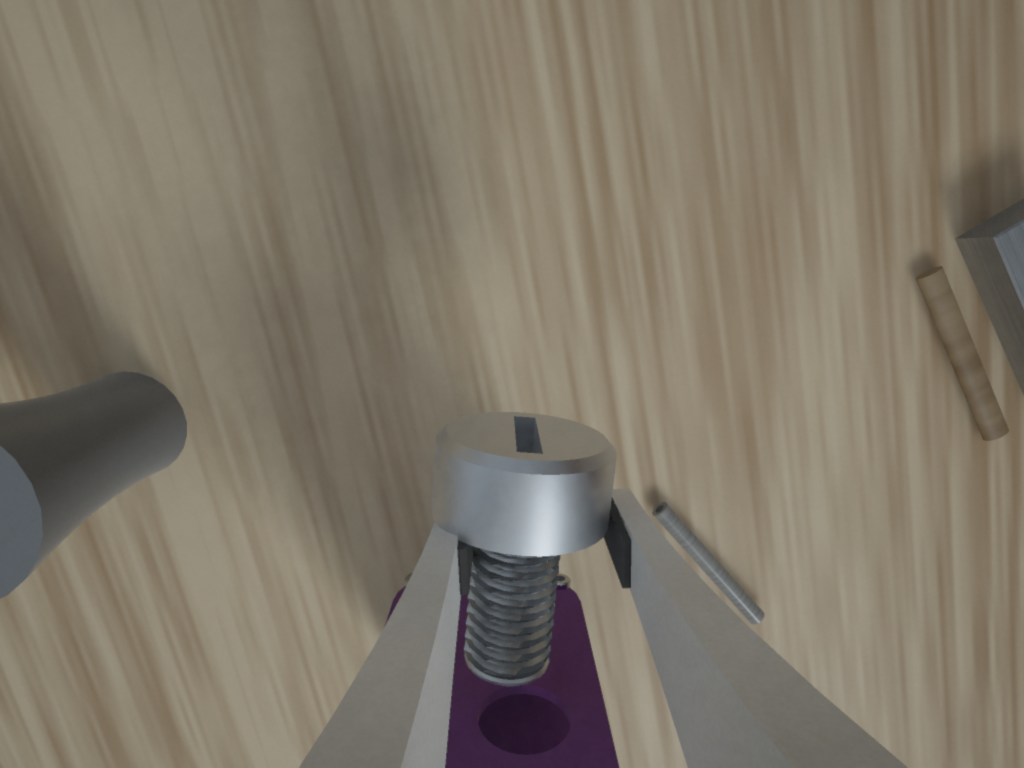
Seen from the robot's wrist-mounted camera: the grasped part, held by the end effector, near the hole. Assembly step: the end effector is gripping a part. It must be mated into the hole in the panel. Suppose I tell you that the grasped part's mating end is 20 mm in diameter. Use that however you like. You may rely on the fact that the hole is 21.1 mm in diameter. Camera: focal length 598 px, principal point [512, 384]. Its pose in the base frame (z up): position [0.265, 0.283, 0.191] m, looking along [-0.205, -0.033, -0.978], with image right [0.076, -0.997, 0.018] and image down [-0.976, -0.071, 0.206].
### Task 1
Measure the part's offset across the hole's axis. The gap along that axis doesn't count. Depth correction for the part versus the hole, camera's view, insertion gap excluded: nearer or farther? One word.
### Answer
nearer
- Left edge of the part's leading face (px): [467, 654]
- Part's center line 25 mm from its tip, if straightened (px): [508, 557]
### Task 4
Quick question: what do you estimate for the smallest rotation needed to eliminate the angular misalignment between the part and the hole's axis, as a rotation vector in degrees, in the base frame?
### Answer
[0, 0, 4]
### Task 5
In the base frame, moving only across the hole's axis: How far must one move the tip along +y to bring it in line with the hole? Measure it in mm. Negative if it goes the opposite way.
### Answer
-4.2
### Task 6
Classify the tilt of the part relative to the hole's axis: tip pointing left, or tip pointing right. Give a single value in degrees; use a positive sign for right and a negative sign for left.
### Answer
-3.5
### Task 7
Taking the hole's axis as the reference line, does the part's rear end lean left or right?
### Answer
Right
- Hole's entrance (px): [524, 717]
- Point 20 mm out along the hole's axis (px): [526, 638]
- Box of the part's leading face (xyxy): [466, 633, 545, 686]
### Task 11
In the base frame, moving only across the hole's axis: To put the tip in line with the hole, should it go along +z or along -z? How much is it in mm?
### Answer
3.9 mm +z
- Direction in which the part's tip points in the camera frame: [-0.08, 0.98, 0.21]
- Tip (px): [506, 658]
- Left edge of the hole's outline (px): [477, 715]
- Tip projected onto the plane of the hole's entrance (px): [505, 704]
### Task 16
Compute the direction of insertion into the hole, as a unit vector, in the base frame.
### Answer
[-1.00, -0.06, 0.00]
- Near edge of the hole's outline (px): [524, 754]
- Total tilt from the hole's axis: 3.5°
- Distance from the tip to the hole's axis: 5.7 mm
